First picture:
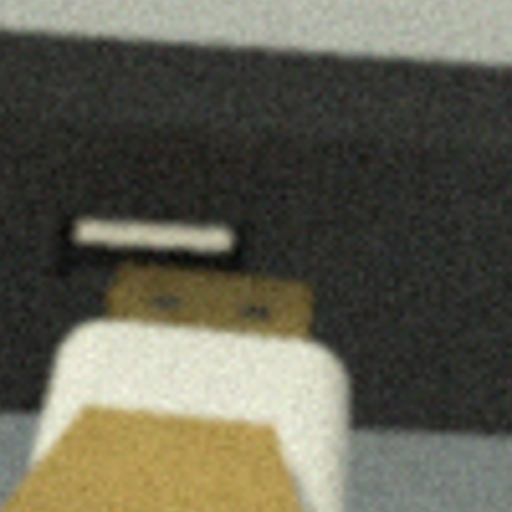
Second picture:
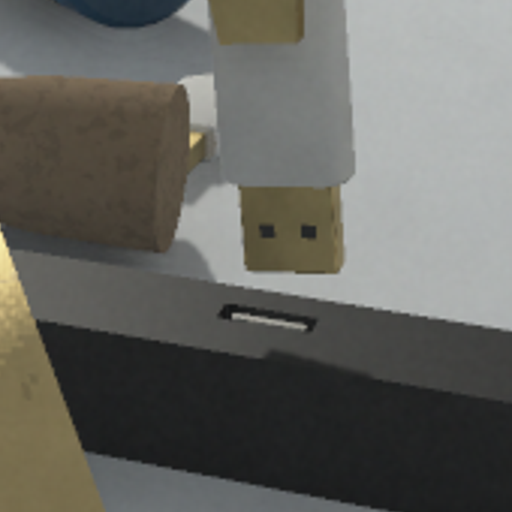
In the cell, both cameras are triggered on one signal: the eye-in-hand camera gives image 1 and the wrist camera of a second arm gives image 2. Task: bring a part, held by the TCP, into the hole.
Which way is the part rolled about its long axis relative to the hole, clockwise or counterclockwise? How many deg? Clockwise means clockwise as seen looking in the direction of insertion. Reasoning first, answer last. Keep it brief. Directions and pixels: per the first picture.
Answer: Across its tip, its midline runs from (115, 295) to (311, 316)
Matched to the hole, that would run from (115, 295) to (311, 316)
So it's rolled about 0°
Answer: 0 degrees

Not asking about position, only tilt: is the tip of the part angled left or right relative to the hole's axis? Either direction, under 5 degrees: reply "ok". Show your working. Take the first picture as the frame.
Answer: Tip at (213, 306)
10 mm back along its center line: (204, 372)
If it were straight, that would be at (226, 375)
The difference has a component of 21.8 px left
At about 17.28 px/mm, that's 21.8 / 17.28 = 1.3 mm
Its tail end leans asin(1.3 / 10) = 7° that way, so its tip points right
Answer: right

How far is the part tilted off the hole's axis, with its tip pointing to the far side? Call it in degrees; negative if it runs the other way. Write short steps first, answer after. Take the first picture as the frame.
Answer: Tip at (213, 306)
10 mm back along its center line: (204, 372)
If it were straight, that would be at (226, 375)
The difference has a component of 6.0 px to the near side
At about 15.6 px/mm, that's 6.0 / 15.6 = 0.4 mm
Its tail end leans asin(0.4 / 10) = 2° that way, so its tip points to the far side
Answer: +2

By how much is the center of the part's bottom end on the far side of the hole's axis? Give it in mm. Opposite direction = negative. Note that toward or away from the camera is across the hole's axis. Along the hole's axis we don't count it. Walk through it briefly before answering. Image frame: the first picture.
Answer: The first picture: tip at (213, 306), hole at (154, 252)
The second picture: tip at (295, 267), hole at (267, 318)
Let g be the gap along the axis, d the offset away from the first picture's camera, and s the offset to the right in the first picture
s ≈ 3.0 mm
In the first picture it looks 3.8 mm out along the axis: 0.39 g + 0.92 d - 0.02 s = 3.8
In the second picture it looks 6.6 mm out along the axis: 0.91 g - 0.42 d + 0.01 s = 6.6
Solving: g = 7.7 mm, d = 0.9 mm
Answer: +0.9
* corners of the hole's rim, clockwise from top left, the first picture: (58, 211), (254, 222), (247, 293), (53, 282)
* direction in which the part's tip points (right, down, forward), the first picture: [-0.01, -0.42, 0.91]
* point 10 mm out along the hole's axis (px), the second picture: (271, 246)
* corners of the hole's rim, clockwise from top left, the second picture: (225, 303), (319, 318), (310, 333), (215, 317)
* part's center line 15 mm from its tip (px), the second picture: (286, 154)
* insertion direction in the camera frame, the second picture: [-0.02, 0.95, 0.32]
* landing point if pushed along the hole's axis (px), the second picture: (291, 322)
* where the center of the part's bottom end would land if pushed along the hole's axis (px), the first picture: (203, 257)

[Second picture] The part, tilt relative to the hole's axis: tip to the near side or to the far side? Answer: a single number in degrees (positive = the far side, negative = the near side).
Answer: -2

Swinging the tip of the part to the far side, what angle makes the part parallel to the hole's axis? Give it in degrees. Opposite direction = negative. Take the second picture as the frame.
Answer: +2
